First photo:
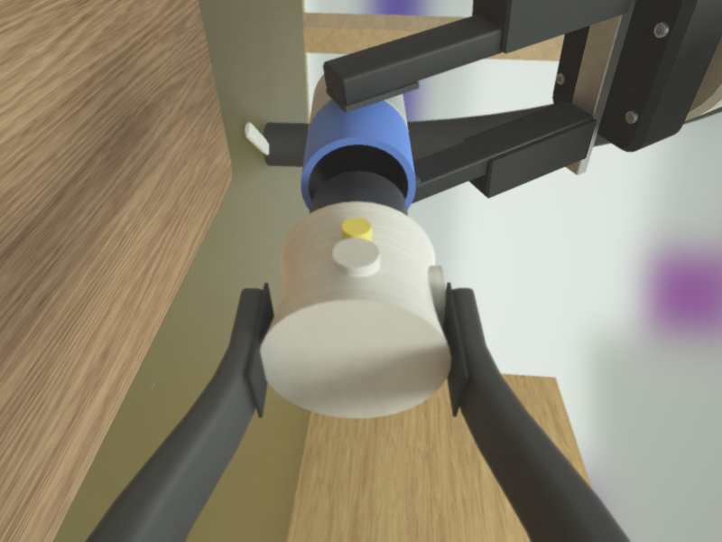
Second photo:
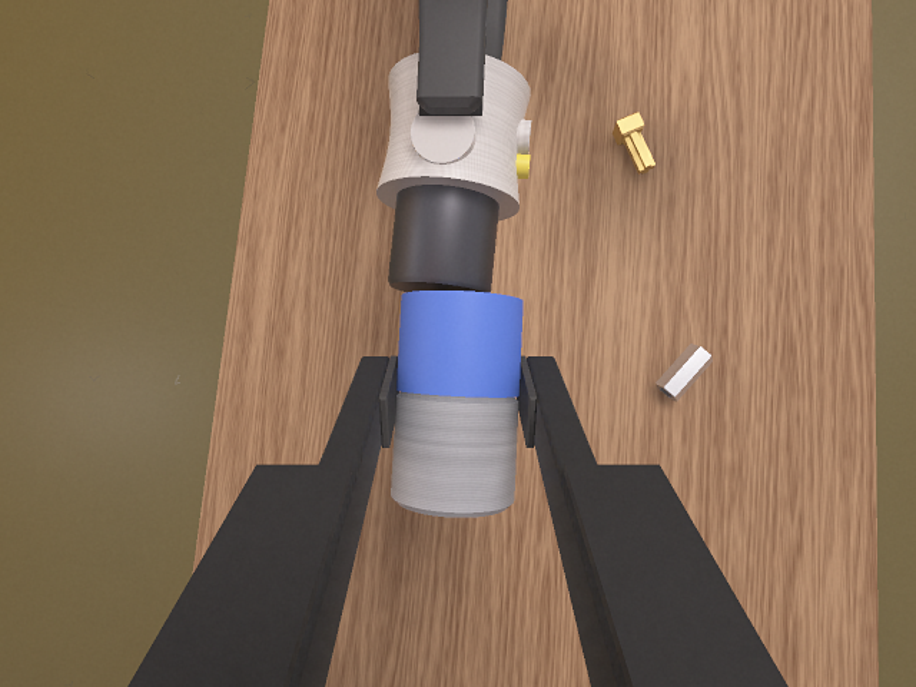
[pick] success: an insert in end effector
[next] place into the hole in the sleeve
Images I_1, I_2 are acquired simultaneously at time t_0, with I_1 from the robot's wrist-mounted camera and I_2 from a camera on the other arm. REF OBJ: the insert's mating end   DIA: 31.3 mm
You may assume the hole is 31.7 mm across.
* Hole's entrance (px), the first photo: [358, 189]
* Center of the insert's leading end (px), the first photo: [358, 211]
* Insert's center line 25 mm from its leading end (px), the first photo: [357, 261]
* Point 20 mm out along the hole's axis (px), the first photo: [358, 229]
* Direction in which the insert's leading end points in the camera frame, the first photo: [0.01, -0.67, 0.74]
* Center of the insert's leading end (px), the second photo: [439, 291]
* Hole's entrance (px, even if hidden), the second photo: [462, 299]
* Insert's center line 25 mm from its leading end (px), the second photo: [447, 209]
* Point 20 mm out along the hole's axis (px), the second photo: [465, 232]
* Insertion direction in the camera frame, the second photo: [-0.05, 1.00, -0.04]
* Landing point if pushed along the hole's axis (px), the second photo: [438, 298]
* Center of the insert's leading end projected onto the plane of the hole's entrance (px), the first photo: [358, 207]
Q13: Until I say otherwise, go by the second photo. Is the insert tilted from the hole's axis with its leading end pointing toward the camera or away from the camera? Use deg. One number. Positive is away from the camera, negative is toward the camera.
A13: -1
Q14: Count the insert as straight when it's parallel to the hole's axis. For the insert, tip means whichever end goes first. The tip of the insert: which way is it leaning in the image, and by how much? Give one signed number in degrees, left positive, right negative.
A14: 3°
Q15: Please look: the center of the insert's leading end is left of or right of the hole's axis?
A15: Left
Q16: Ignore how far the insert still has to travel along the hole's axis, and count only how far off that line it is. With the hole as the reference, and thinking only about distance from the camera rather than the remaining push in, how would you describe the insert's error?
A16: Further from the camera than the target
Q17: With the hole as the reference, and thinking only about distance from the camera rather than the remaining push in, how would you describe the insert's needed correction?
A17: Closer to the camera
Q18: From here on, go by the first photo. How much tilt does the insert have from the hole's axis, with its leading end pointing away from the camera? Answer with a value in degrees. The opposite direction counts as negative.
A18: 3
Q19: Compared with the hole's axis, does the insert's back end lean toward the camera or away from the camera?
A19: Toward
